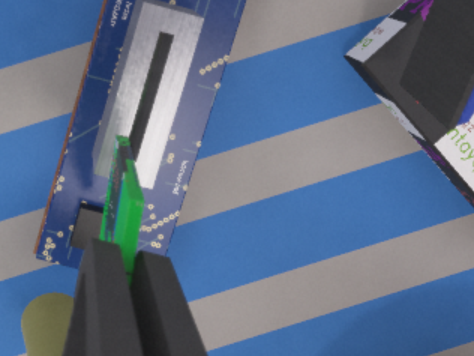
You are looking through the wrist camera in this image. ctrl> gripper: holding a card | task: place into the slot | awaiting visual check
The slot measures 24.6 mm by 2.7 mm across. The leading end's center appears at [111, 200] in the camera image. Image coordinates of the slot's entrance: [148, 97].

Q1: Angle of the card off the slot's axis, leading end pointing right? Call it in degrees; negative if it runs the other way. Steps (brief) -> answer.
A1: Leading end at [111, 200]
10 mm back along its center line: [114, 221]
If it were straight, that would be at [114, 221]
The difference has a component of 0.0 px right
At about 6.09 px/mm, that's 0.0 / 6.09 = 0.0 mm
Its rear end leans asin(0.0 / 10) = 0° that way
So: 0

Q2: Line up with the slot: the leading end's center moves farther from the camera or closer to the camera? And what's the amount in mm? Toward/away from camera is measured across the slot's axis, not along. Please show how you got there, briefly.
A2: Leading end at [111, 200], slot at [148, 97]
Gap along the axis ≈ 7.8 mm
Pushed straight in, it lands at [109, 185]
Its miss has a component of 75.5 px farther from the camera
Scale that way ≈ 5.22 px/mm
Offset = 75.5 / 5.22 = 14.5 mm
So: 14.5 mm closer

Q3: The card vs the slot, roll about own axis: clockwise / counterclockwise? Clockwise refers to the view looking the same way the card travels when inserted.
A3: counterclockwise

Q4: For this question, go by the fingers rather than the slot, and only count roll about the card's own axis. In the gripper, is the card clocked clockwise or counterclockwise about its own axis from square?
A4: counterclockwise

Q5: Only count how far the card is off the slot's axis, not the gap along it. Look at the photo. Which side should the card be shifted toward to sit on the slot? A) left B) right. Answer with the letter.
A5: B

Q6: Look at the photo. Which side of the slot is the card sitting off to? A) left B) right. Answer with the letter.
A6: A

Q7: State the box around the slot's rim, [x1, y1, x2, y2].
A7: [122, 31, 174, 162]

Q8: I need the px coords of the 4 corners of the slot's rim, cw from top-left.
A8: [160, 31], [174, 35], [136, 162], [122, 158]

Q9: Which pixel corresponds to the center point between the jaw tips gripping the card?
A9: [120, 267]

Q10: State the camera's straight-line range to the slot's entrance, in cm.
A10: 14.2 cm

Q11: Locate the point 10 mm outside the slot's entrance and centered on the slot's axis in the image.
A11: [153, 111]

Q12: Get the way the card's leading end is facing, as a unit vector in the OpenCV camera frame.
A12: [0.00, -0.20, 0.98]

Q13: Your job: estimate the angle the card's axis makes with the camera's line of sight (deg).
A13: 21

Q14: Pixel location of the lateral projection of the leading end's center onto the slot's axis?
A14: [152, 107]
